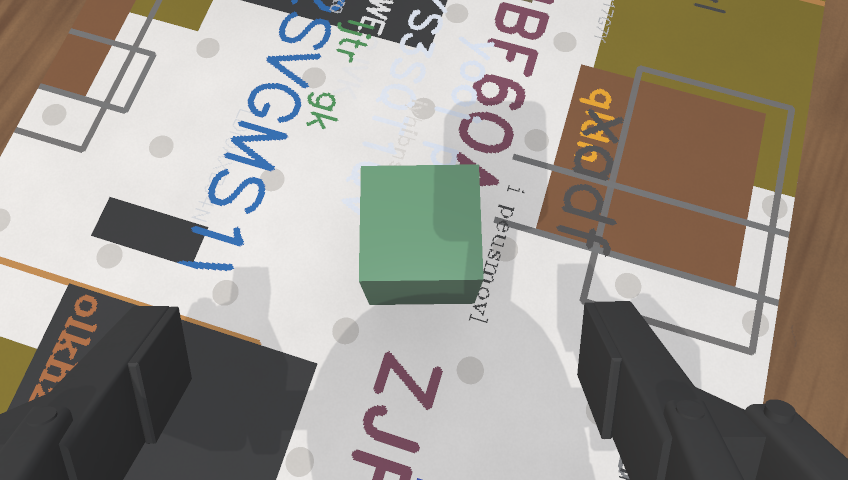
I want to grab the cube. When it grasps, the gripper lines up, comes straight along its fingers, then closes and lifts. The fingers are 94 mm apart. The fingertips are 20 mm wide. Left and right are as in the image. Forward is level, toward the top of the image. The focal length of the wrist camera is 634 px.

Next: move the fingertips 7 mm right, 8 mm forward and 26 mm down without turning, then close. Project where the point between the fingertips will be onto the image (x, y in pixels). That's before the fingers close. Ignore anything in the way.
(413, 323)

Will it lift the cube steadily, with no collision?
No.

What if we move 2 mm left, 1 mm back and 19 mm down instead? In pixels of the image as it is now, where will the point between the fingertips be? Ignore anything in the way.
(378, 355)

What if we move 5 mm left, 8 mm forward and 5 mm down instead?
(366, 312)

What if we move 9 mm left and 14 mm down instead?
(353, 348)
